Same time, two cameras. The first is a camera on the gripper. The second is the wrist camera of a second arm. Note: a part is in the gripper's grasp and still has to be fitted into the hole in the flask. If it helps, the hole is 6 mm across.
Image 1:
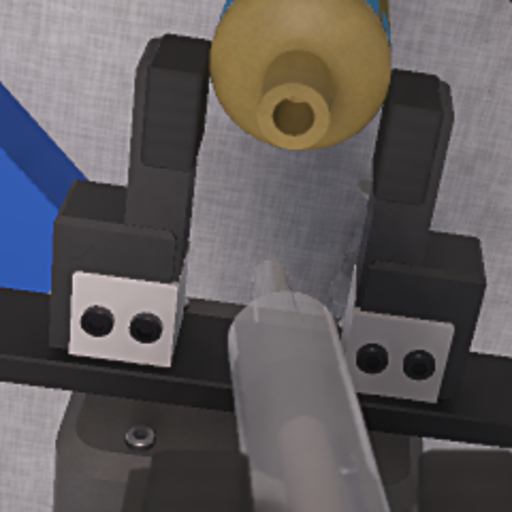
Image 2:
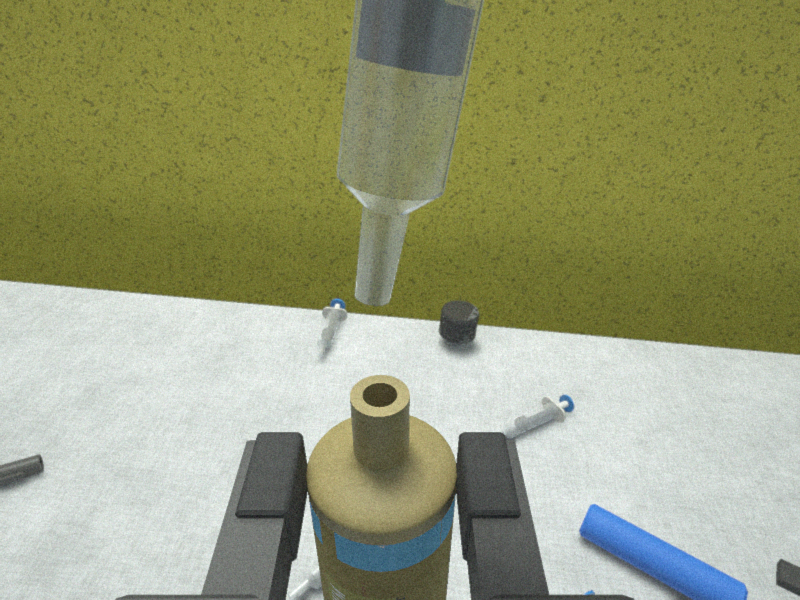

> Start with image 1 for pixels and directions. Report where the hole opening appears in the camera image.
(293, 116)
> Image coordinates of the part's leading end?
(269, 275)
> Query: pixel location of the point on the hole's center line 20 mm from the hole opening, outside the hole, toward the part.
(284, 181)
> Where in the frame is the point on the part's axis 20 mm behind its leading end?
(287, 362)
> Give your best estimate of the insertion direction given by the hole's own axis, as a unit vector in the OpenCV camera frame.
[0.00, -0.47, 0.89]
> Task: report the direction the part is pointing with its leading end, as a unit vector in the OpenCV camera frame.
[-0.17, -0.41, 0.90]
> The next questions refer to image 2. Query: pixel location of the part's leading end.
(372, 296)
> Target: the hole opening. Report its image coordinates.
(379, 394)
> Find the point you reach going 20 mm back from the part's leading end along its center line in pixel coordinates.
(397, 138)
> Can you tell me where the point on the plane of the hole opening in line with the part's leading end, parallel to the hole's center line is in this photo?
(377, 440)
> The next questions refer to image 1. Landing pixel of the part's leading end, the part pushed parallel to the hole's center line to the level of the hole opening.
(283, 179)
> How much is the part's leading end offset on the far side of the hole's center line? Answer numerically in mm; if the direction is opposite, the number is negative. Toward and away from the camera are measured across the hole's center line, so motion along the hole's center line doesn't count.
10
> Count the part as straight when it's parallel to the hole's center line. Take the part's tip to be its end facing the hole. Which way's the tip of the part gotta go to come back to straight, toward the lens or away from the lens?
Toward
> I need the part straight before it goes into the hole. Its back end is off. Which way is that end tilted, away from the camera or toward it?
Toward the camera.
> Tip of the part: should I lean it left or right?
Right.
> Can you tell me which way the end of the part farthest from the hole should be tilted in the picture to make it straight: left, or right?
Left
